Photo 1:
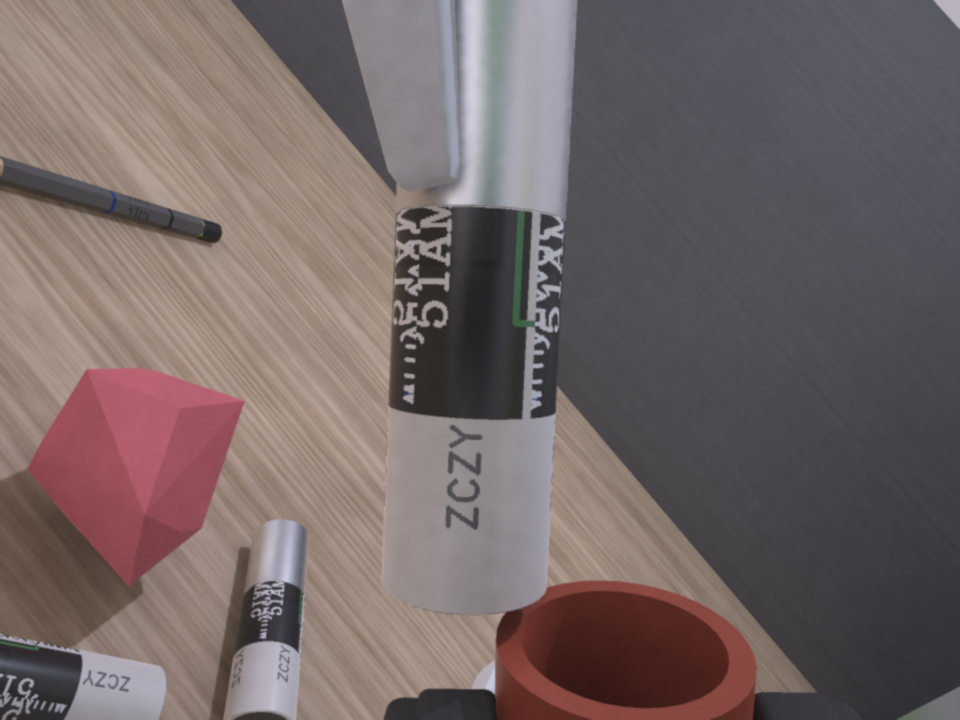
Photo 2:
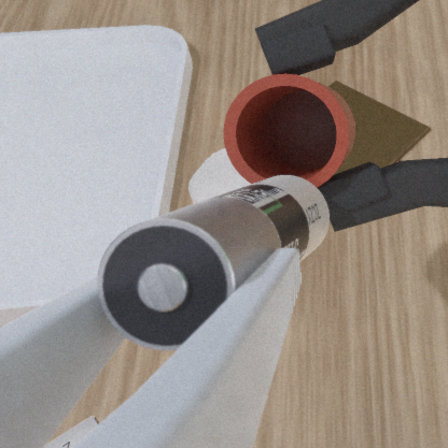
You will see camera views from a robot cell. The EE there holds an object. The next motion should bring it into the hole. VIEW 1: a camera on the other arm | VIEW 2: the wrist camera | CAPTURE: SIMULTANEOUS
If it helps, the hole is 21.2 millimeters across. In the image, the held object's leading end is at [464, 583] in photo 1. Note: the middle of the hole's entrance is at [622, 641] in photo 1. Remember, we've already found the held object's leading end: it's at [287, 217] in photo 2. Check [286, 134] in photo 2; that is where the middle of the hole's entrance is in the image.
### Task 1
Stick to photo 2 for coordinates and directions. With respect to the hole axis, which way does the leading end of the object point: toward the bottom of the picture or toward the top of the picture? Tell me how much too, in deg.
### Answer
1 degree up

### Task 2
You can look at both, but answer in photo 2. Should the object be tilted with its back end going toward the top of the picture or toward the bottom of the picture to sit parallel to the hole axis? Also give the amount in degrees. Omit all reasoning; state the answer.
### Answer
1 degree up

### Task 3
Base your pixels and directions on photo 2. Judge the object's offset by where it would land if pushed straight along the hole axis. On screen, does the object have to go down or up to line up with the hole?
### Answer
Up

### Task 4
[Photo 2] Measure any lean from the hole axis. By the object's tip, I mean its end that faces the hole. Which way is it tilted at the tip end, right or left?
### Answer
right

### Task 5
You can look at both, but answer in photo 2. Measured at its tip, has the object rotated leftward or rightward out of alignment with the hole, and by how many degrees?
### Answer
Rightward, 7°

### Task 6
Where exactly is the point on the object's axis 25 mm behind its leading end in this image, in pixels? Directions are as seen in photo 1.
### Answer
[474, 359]

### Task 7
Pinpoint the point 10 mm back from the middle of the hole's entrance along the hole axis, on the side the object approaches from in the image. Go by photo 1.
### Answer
[626, 551]

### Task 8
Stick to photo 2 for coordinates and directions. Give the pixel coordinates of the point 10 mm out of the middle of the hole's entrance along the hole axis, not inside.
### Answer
[280, 136]

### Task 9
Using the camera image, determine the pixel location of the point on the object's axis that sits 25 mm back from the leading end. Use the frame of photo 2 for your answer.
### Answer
[252, 236]

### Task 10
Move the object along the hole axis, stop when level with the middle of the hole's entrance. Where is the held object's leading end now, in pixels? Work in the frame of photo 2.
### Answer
[288, 215]

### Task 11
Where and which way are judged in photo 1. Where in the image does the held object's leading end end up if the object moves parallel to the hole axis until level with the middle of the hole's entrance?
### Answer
[463, 609]
